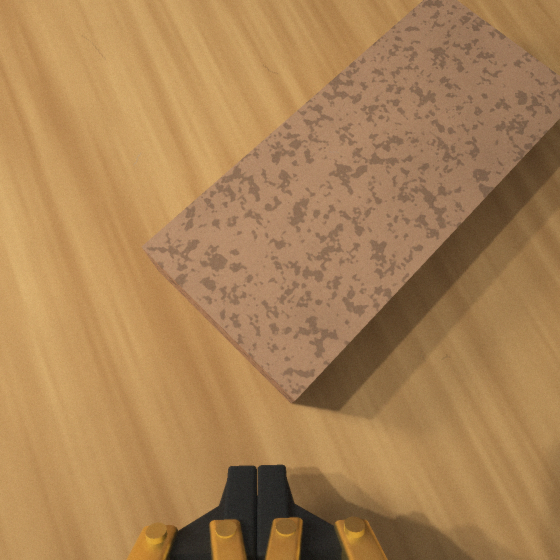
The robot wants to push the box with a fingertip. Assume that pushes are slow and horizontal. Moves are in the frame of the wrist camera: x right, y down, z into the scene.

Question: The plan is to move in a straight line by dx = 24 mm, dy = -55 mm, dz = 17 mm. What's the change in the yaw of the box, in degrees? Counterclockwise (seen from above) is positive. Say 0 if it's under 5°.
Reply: 0

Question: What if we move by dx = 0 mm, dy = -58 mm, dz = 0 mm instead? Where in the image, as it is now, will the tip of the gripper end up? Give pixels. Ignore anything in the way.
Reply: [257, 269]
